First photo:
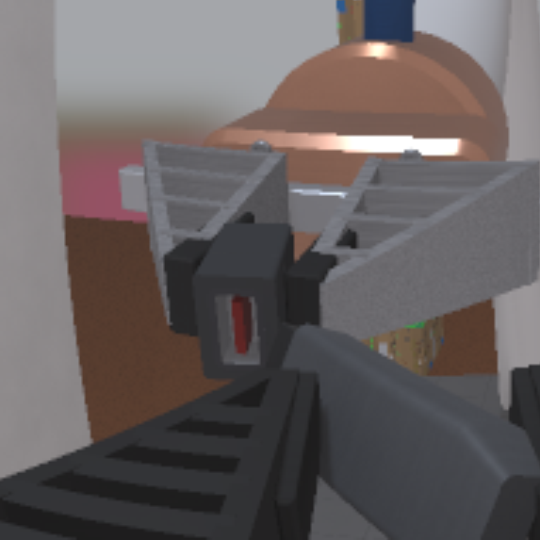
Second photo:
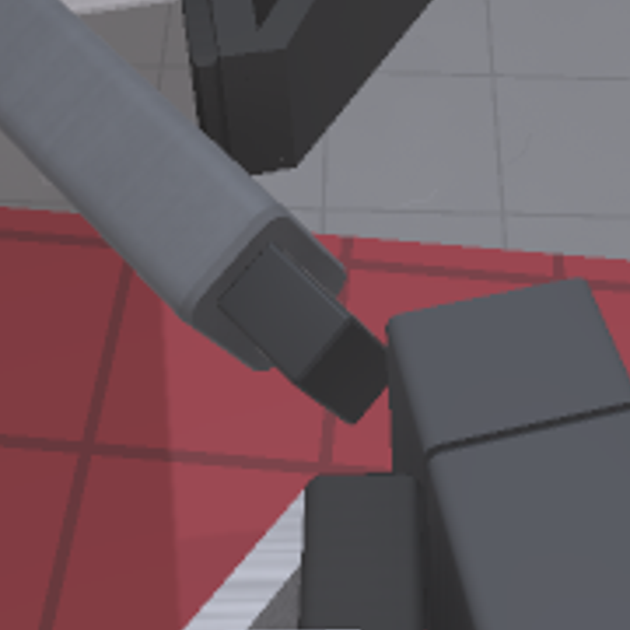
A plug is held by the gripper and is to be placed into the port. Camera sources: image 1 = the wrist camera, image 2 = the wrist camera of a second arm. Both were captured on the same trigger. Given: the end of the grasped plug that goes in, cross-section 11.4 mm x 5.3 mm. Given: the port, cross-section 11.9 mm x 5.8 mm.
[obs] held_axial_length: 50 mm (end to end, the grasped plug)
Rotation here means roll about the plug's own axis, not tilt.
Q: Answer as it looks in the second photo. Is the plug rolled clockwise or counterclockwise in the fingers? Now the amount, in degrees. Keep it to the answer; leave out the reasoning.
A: counterclockwise, 24 degrees

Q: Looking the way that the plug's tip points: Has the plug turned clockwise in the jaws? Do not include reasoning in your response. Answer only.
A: yes

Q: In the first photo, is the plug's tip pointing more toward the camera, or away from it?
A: away
